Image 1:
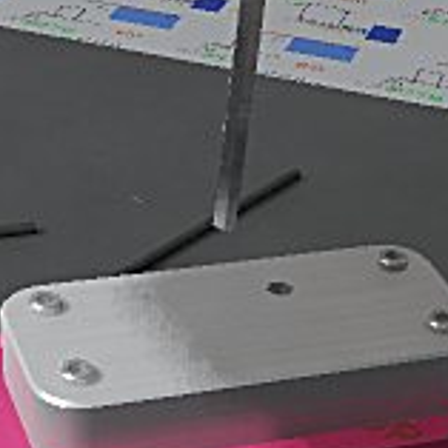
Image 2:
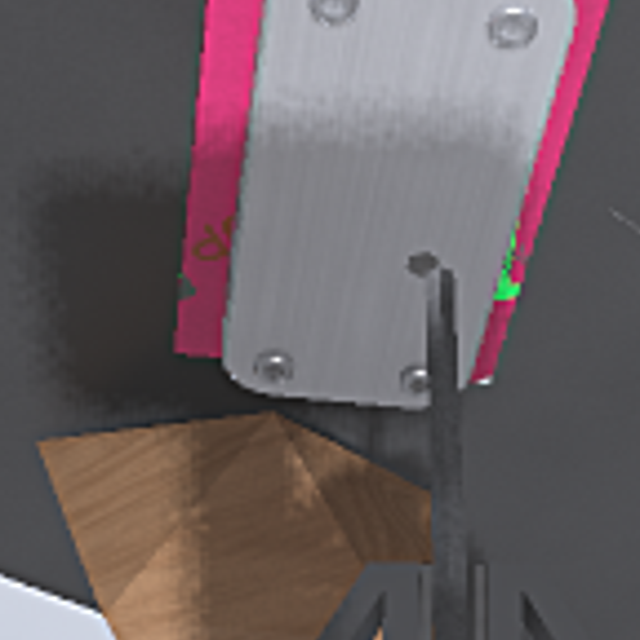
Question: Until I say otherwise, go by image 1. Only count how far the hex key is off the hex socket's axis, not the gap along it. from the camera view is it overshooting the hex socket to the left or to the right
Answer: to the left
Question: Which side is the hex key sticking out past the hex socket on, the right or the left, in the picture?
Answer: left
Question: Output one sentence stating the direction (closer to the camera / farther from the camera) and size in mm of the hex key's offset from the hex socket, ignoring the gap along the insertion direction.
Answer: The hex key is 3.3 mm closer to the camera.
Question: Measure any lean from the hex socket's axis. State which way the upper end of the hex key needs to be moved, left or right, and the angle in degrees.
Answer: Left, 3.2 degrees
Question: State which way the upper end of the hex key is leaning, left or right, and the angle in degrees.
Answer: Right, 3.2 degrees
